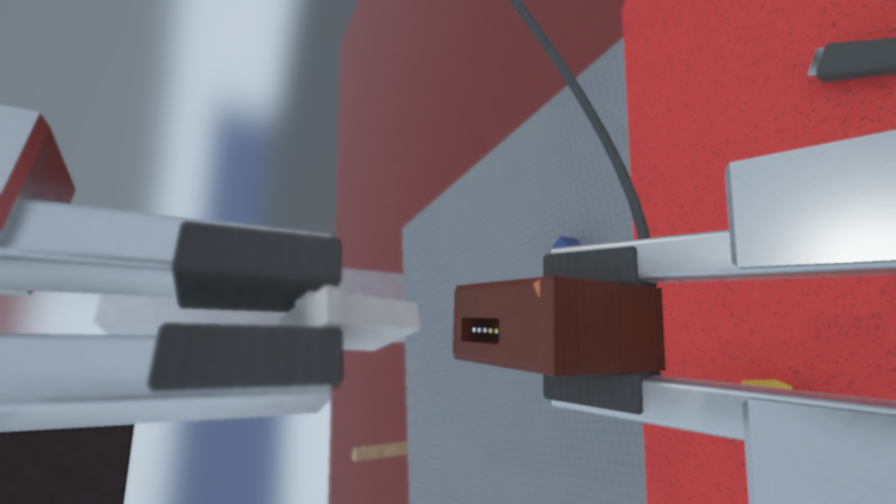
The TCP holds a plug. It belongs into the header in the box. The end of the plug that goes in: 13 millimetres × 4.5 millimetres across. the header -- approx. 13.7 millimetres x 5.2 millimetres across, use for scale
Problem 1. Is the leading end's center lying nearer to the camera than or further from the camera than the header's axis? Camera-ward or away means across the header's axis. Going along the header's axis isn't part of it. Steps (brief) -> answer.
Leading end at (395, 327), header at (478, 330)
Gap along the axis ≈ 21.6 mm
Pushed straight in, it lands at (497, 330)
Its miss has a component of 18.2 px nearer to the camera
Scale that way ≈ 2.98 px/mm
Offset = 18.2 / 2.98 = 6.1 mm
So: Nearer
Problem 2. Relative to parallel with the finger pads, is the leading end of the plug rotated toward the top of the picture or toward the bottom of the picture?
Up
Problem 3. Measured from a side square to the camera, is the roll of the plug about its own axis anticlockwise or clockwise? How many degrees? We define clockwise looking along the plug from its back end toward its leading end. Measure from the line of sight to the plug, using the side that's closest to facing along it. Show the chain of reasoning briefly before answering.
Across its leading end, its midline runs from (393, 315) to (396, 340)
Square to the camera, that would run from (396, 314) to (393, 341)
So it's rolled about 20° anticlockwise
So: 20 degrees anticlockwise
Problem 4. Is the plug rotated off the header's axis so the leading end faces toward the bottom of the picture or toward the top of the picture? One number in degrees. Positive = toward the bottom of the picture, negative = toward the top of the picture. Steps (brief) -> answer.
Leading end at (395, 327)
10 mm back along its center line: (343, 323)
If it were straight, that would be at (336, 326)
The difference has a component of 2.9 px toward the top of the picture
At about 6.57 px/mm, that's 2.9 / 6.57 = 0.4 mm
Its back end leans asin(0.4 / 10) = 2° that way, so its leading end points toward the bottom of the picture
So: 2
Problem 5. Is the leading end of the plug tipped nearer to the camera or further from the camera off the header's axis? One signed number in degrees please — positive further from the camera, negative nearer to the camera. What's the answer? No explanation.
13
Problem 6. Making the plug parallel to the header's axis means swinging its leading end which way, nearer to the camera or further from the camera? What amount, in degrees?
13 degrees nearer
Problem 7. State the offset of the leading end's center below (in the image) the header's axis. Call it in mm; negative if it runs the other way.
-0.1
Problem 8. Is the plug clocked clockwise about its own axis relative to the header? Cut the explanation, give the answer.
No
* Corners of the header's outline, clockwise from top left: (461, 317), (499, 317), (499, 345), (460, 341)
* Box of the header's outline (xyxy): [460, 317, 499, 345]
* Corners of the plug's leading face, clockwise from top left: (371, 326), (418, 302), (421, 329), (373, 351)
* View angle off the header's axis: 55 degrees
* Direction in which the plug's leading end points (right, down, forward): [0.71, 0.18, 0.68]
